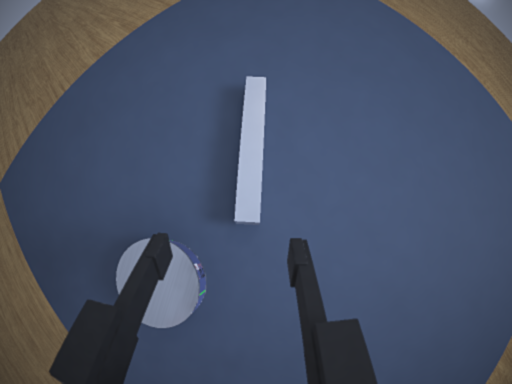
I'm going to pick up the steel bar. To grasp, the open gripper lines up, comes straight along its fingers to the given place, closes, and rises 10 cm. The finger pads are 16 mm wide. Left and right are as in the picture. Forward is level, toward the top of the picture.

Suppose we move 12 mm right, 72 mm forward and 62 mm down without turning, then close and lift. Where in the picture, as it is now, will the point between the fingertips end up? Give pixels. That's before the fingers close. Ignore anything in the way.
[249, 168]

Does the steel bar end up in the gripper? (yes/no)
no

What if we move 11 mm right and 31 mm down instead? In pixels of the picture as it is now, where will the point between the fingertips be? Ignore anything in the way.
[248, 248]

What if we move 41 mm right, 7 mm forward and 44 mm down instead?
[286, 239]

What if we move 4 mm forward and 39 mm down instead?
[233, 242]
